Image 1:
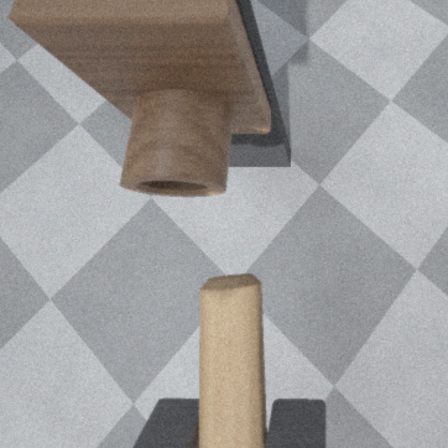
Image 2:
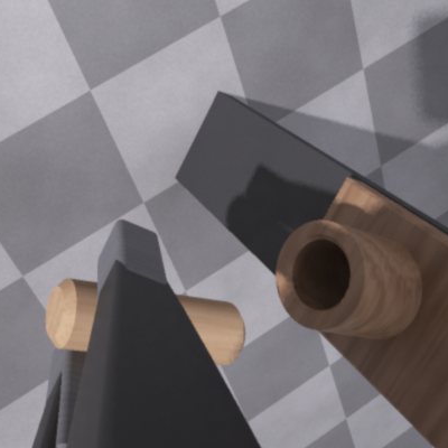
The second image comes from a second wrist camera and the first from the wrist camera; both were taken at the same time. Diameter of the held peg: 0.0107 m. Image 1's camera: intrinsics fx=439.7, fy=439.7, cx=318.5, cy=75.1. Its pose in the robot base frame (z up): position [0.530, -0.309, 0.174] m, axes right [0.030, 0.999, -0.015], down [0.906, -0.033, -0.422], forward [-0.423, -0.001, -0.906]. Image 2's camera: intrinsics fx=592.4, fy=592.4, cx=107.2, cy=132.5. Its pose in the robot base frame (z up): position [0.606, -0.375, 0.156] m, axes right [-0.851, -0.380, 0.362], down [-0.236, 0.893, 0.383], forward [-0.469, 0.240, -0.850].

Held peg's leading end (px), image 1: [230, 276]
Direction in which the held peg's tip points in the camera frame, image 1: [-0.08, -0.94, 0.33]

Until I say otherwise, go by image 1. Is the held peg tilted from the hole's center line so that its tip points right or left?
Left

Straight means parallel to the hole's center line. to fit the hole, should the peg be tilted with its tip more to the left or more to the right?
right
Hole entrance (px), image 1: [174, 188]
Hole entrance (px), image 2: [317, 273]

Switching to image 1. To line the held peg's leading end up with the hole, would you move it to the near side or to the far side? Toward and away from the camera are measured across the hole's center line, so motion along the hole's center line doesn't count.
Far side

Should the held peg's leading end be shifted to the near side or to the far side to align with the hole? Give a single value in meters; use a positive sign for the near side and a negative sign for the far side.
-0.007
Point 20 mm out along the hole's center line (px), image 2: [240, 256]

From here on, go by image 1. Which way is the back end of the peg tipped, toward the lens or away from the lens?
Away from the lens

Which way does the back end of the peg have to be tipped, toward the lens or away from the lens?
Toward the lens
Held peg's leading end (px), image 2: [232, 333]
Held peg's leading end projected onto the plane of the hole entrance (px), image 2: [294, 342]
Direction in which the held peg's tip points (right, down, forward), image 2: [0.90, 0.23, 0.37]
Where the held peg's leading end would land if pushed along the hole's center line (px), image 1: [238, 184]
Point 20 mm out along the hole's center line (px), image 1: [159, 300]
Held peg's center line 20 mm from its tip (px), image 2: [132, 321]
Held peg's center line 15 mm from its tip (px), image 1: [232, 374]

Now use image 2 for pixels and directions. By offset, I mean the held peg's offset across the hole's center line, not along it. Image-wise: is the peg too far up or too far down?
Too far down
